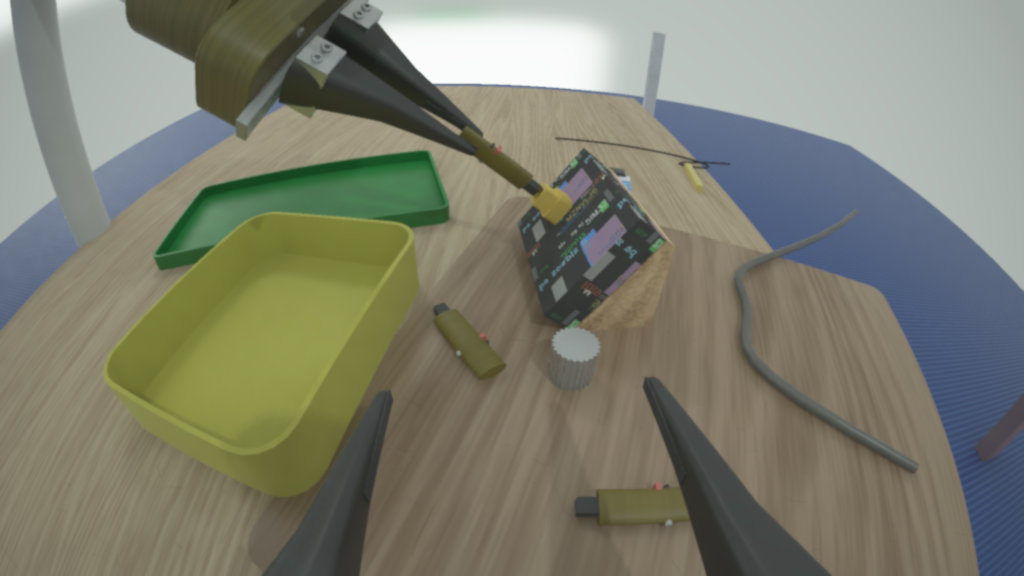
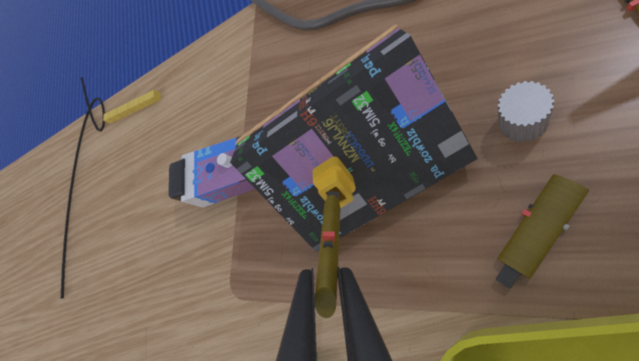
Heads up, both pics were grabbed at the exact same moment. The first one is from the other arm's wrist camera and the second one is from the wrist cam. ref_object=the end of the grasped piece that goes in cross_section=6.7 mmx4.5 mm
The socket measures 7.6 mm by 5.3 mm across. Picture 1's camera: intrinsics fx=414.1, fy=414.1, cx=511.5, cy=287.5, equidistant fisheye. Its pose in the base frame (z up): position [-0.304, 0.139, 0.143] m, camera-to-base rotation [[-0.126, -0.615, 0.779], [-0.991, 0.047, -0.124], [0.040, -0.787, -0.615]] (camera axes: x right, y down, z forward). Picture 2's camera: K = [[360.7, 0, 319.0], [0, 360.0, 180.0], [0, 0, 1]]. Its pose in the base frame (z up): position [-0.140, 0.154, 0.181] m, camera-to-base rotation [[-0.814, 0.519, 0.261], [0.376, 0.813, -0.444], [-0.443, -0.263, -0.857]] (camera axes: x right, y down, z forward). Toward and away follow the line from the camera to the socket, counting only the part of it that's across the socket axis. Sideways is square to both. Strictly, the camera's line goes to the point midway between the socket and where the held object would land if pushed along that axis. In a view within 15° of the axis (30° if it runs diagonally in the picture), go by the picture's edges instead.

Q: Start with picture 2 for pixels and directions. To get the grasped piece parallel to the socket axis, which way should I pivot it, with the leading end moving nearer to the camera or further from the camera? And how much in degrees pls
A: 3 degrees further

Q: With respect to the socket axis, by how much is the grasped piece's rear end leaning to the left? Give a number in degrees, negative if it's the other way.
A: 7

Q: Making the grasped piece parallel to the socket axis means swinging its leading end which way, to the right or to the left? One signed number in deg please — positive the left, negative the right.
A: 7

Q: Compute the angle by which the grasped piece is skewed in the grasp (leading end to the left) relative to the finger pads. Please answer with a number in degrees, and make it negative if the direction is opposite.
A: -7

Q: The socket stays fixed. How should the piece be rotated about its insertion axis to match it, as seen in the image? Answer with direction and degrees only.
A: counterclockwise 34 degrees

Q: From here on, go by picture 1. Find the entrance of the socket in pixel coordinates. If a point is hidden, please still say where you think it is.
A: [537, 193]

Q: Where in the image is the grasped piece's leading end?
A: [537, 191]

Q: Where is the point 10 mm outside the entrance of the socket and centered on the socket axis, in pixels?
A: [523, 183]

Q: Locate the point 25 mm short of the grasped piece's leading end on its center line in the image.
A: [500, 163]

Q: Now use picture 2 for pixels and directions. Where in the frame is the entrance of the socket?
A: [336, 196]

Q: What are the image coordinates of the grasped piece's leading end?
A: [333, 197]

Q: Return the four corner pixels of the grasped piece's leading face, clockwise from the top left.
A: [328, 191], [337, 191], [338, 203], [328, 202]

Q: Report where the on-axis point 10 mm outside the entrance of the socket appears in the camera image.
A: [338, 210]

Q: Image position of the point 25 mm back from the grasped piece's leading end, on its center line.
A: [330, 239]

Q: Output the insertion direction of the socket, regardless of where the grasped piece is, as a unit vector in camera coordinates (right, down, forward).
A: [-0.04, -0.50, 0.86]

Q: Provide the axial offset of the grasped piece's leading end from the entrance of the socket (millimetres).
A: 0.6

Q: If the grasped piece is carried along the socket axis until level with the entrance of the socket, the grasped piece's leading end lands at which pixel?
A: [333, 196]

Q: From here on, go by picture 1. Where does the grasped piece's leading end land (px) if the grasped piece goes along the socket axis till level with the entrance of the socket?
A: [538, 191]
